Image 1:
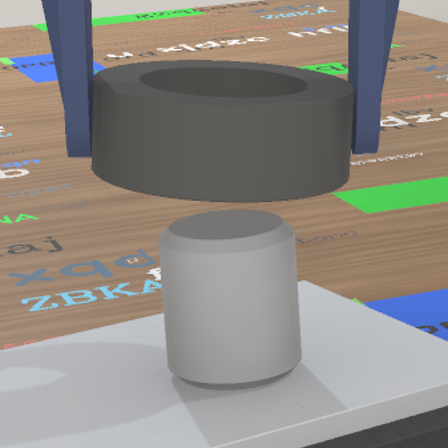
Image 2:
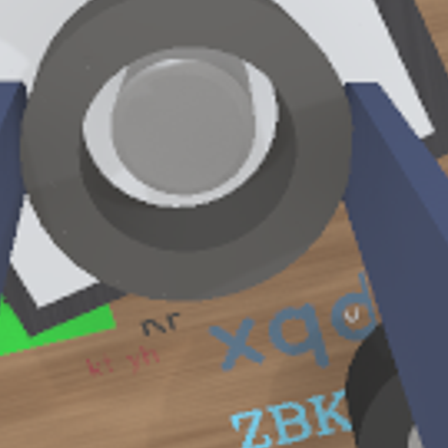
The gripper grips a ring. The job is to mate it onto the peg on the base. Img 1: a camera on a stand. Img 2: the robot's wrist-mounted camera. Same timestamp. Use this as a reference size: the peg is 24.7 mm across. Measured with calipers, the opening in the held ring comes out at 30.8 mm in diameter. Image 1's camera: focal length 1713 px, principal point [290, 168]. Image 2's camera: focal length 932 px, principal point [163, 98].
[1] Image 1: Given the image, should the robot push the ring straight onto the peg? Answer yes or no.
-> No. Swing the ring's back end 6° left, pivoting on its leading end. Move the ring 5.4 mm toward the camera. Then push it straight on.
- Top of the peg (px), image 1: [225, 224]
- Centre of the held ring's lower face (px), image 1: [220, 171]
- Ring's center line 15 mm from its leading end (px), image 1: [223, 90]
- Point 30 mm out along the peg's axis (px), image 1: [214, 60]
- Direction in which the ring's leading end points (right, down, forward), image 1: [-0.05, 0.97, 0.22]
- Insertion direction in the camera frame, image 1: [0.06, 0.97, 0.23]
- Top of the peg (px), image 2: [182, 132]
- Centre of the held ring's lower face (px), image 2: [179, 117]
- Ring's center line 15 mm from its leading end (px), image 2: [187, 148]
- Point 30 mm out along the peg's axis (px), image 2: [175, 201]
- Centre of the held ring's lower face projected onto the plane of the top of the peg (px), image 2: [181, 101]
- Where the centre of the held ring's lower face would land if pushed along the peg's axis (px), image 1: [223, 216]

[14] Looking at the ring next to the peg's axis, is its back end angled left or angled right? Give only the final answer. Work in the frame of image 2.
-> Right

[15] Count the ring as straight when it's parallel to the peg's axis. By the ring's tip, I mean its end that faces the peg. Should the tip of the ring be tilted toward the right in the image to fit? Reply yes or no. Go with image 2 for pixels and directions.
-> yes

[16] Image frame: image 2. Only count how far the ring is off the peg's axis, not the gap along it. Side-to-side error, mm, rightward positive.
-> -0.7 mm

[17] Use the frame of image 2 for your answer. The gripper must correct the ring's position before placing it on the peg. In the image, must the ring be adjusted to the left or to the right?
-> To the right
